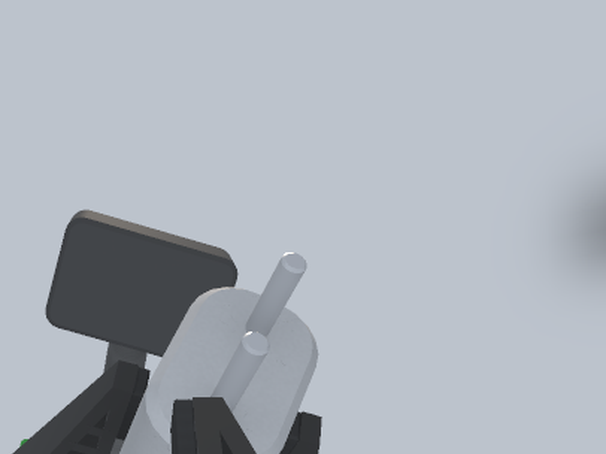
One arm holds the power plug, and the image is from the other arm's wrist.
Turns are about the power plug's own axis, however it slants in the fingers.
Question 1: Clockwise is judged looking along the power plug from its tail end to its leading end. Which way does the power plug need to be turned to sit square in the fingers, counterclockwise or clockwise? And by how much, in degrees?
13.3° clockwise

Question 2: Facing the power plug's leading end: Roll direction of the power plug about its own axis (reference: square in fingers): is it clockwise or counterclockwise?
clockwise

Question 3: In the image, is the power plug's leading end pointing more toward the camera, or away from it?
toward

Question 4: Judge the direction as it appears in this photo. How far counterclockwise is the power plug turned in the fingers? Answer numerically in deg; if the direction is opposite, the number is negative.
-13.3

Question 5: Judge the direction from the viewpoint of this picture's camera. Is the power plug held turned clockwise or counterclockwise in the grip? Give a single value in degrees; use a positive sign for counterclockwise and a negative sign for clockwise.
-13.3
